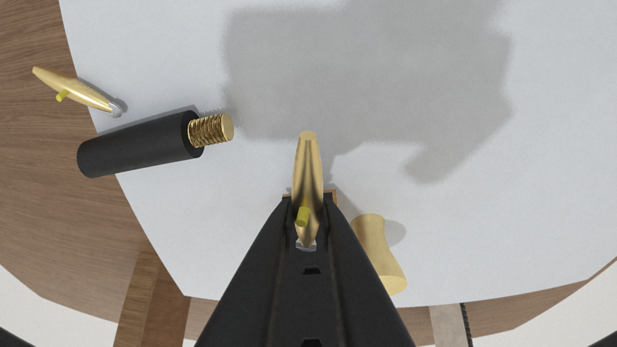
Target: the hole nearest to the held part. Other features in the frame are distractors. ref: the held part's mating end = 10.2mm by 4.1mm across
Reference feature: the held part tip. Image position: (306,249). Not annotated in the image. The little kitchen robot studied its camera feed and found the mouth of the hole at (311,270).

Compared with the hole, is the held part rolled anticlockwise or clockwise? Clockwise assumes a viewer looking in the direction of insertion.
clockwise
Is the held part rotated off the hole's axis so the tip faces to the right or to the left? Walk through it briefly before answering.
Tip at (306,249)
50 mm back along its center line: (307,183)
If it were straight, that would be at (286,184)
The difference has a component of 20.2 px to the right
At about 2.62 px/mm, that's 20.2 / 2.62 = 7.7 mm
Its tail end leans asin(7.7 / 50) = 9° that way, so its tip points to the left
Answer: left
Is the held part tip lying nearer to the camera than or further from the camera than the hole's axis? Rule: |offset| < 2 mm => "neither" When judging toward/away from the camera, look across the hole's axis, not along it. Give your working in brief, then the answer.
Tip at (306,249), hole at (311,270)
Gap along the axis ≈ 14.8 mm
Pushed straight in, it lands at (310,262)
Its miss has a component of 7.3 px further from the camera
Scale that way ≈ 1.59 px/mm
Offset = 7.3 / 1.59 = 4.6 mm
Answer: further
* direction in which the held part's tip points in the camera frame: [-0.01, 0.70, 0.72]
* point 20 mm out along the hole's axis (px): (305,252)
